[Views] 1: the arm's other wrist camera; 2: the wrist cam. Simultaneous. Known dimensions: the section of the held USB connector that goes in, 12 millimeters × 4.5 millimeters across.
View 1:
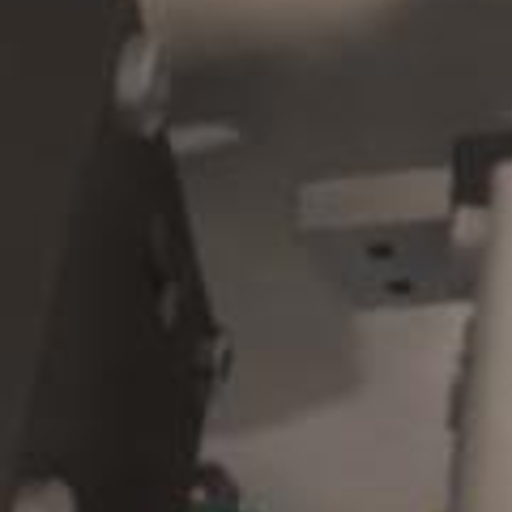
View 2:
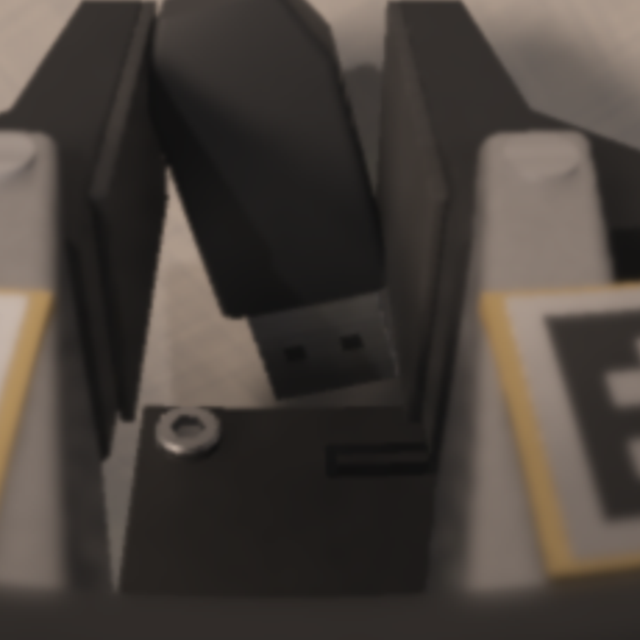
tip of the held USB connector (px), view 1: (319, 250)
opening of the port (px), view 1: (163, 271)
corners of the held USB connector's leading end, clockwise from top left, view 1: (297, 181), (345, 265), (341, 315), (291, 234)
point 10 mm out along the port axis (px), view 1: (286, 283)
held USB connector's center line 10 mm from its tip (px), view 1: (448, 238)
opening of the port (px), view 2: (384, 459)
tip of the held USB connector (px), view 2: (336, 375)
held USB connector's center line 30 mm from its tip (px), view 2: (253, 108)
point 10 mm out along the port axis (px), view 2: (390, 395)
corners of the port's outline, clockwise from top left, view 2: (324, 444), (439, 440), (444, 474), (326, 478)
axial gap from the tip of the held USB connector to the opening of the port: 13.0 mm
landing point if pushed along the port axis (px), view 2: (331, 460)
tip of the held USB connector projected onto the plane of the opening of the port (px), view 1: (152, 235)
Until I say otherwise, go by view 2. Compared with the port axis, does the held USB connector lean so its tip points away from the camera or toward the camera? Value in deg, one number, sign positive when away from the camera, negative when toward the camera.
-1
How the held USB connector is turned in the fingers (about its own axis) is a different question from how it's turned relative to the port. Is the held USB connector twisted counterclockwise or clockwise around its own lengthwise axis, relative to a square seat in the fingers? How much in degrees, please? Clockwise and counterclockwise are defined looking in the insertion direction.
0 deg
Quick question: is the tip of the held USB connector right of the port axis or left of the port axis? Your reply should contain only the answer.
left
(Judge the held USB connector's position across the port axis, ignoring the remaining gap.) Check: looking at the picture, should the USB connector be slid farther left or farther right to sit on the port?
Farther right
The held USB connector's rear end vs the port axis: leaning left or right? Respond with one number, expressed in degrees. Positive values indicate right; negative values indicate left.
-15
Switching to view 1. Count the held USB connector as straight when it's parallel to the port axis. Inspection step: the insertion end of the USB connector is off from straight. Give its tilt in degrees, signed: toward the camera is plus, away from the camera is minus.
-11°
